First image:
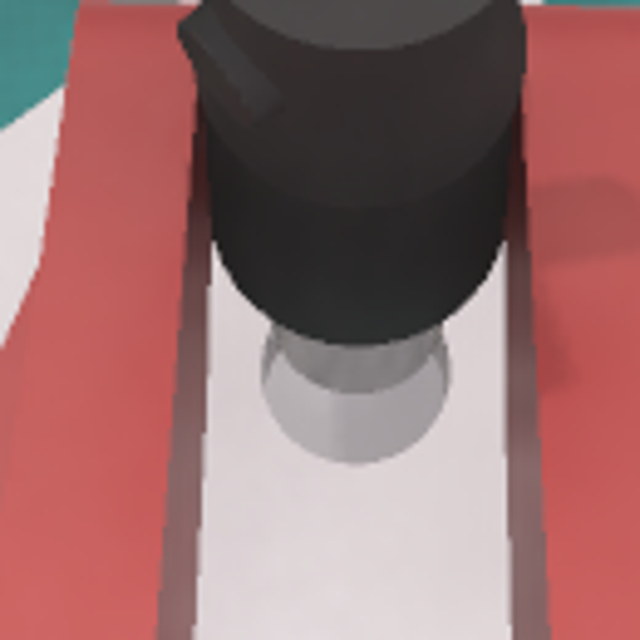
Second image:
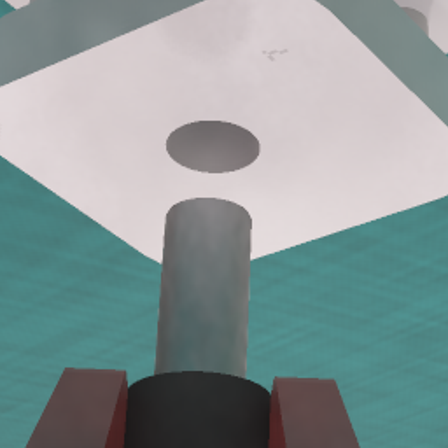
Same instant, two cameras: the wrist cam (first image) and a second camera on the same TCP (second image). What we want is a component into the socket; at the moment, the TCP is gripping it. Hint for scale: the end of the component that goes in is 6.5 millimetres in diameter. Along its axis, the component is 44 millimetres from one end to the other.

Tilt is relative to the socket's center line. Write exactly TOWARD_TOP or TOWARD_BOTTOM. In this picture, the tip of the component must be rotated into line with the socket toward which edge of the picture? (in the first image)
TOWARD_TOP
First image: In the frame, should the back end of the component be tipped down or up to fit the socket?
down
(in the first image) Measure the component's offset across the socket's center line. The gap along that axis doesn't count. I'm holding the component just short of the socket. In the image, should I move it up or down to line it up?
down
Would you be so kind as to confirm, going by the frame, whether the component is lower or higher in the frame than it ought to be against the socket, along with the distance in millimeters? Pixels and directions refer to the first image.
Higher, 1.3 mm
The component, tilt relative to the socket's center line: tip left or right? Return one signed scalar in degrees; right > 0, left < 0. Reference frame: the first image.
0
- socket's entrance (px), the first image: [355, 370]
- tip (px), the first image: [357, 311]
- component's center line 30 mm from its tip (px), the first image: [359, 46]
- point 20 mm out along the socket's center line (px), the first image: [356, 269]
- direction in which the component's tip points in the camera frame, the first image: [0.02, 0.31, 0.95]
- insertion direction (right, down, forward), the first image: [0.02, 0.22, 0.97]
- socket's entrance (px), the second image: [213, 147]
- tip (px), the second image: [208, 216]
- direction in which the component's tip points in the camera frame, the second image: [0.02, -0.83, 0.56]
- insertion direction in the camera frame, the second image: [0.01, -0.78, 0.63]
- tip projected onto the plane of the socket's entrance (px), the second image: [212, 156]
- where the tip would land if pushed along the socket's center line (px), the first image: [356, 336]
